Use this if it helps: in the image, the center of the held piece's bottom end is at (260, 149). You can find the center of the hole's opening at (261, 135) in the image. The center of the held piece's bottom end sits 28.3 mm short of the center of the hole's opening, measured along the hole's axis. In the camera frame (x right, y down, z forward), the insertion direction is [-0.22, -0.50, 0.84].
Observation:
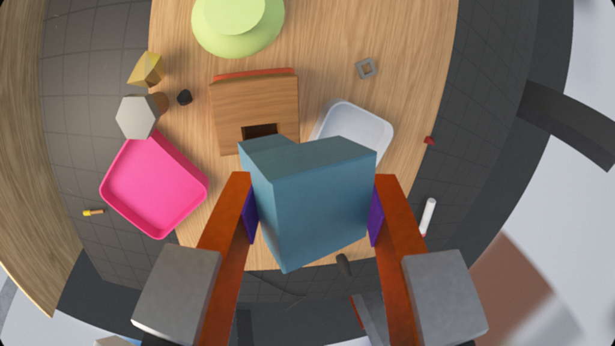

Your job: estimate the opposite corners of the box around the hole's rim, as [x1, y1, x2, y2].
[240, 122, 281, 147]

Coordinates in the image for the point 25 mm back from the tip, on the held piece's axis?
(271, 160)

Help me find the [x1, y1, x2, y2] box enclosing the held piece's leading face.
[237, 133, 282, 166]

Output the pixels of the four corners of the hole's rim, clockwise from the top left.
(240, 126), (279, 122), (281, 143), (243, 147)

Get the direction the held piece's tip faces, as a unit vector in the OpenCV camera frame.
[-0.48, -0.38, 0.79]

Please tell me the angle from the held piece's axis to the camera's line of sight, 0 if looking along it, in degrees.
24.3

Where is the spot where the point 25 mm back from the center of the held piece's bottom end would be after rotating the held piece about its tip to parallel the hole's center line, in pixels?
(261, 165)

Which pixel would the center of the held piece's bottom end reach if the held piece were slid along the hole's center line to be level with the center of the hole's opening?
(259, 136)

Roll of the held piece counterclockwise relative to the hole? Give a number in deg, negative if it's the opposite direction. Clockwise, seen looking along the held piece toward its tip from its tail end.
-0.3

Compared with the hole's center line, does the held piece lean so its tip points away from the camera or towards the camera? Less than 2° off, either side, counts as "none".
Away

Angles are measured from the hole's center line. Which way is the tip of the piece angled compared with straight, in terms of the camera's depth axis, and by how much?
Away from the camera, 5.1°

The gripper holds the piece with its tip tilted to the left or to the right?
The tip is tilted to the left.

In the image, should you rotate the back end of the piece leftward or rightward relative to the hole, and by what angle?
Leftward, 15.7°

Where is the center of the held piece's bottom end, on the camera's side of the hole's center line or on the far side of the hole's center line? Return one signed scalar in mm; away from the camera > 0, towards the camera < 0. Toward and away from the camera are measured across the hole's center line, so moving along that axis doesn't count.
+1.4

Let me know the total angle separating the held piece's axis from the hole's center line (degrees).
16.5
